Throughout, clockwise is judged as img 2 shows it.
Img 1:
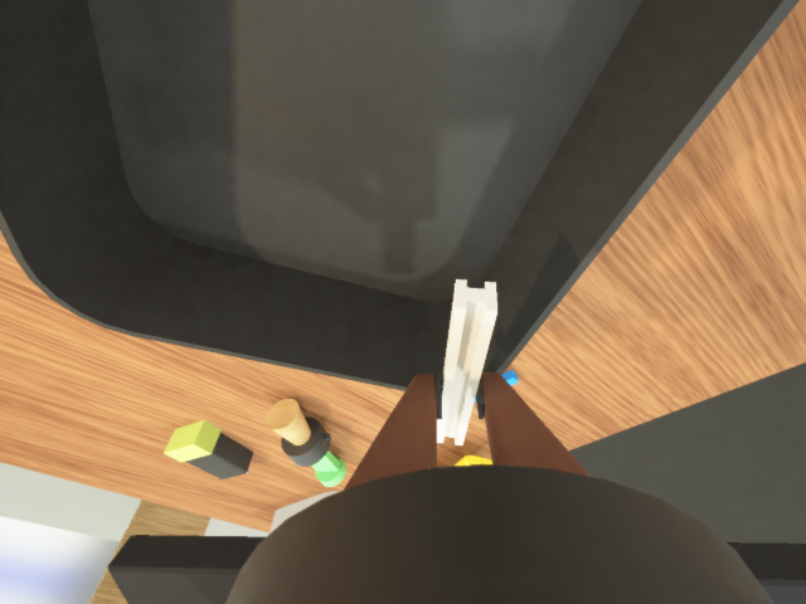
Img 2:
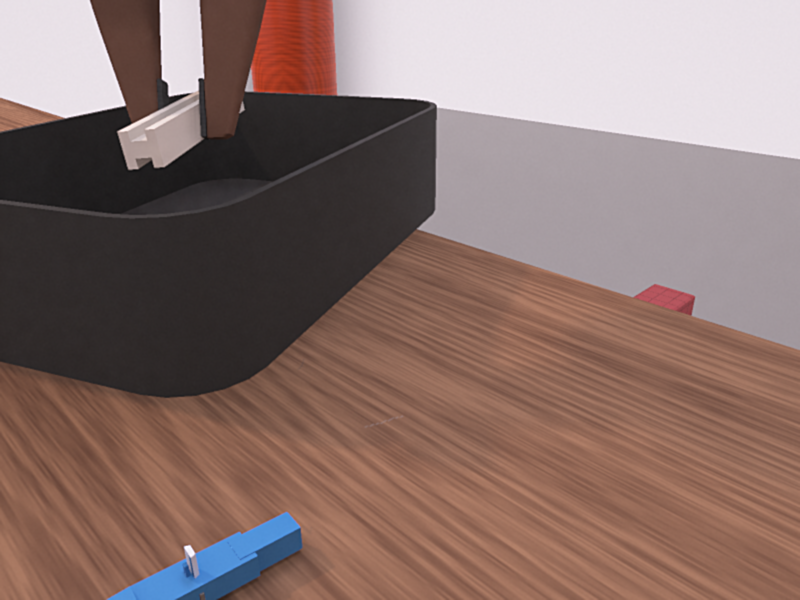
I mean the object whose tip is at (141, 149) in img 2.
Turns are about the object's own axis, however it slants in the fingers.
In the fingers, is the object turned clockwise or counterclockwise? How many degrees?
counterclockwise, 4.7 deg
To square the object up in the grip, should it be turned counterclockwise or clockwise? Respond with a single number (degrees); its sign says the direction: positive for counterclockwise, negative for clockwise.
-4.7
